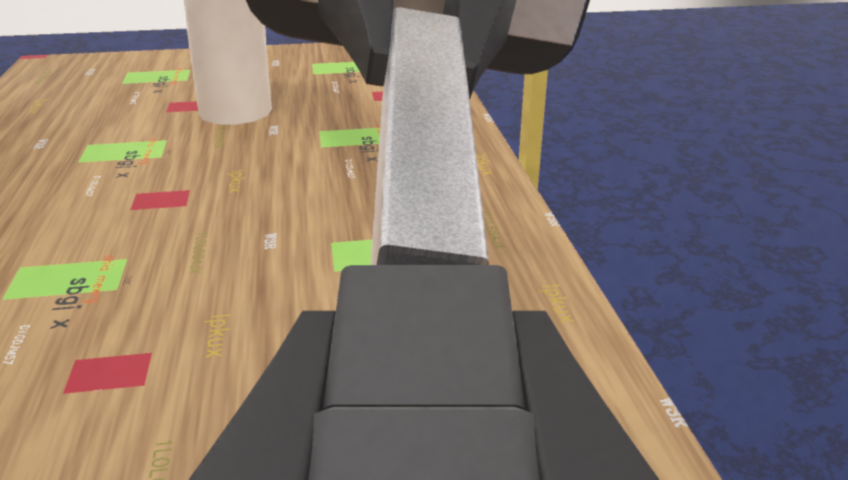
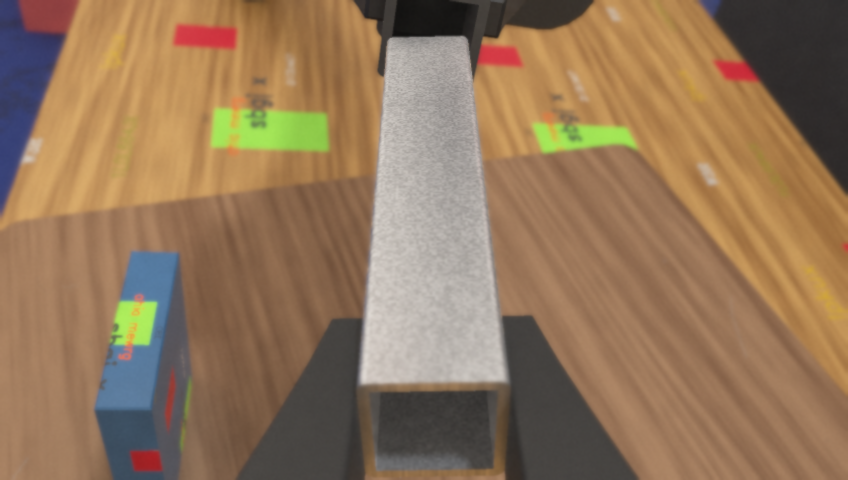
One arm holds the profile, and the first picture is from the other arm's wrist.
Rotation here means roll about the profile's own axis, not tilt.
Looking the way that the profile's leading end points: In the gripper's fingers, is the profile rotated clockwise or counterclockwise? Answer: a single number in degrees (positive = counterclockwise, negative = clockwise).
0
